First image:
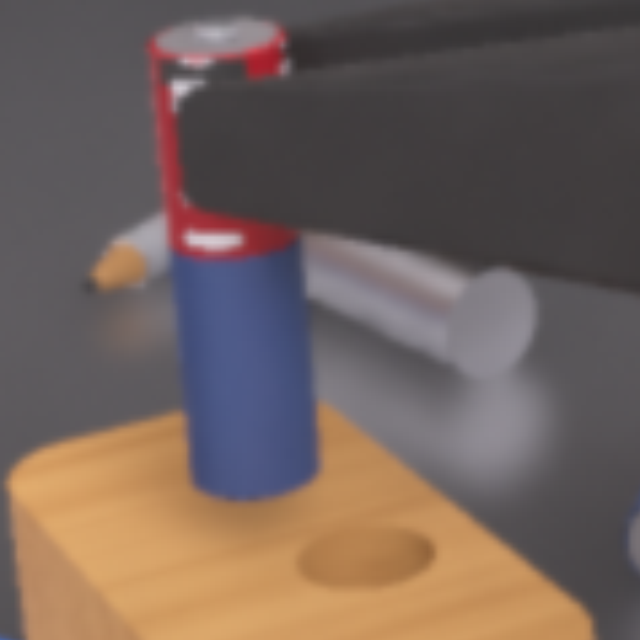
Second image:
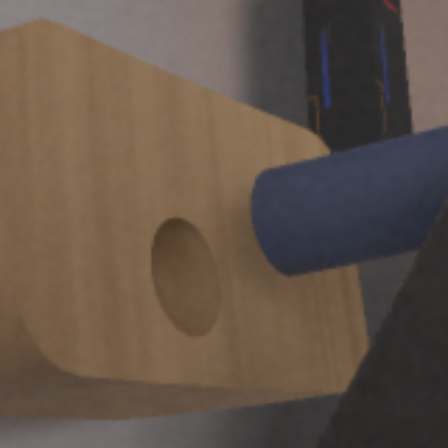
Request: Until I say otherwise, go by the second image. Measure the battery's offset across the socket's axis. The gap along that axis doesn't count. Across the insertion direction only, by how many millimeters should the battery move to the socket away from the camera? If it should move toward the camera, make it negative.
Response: -12.6 mm
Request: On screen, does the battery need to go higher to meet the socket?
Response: No
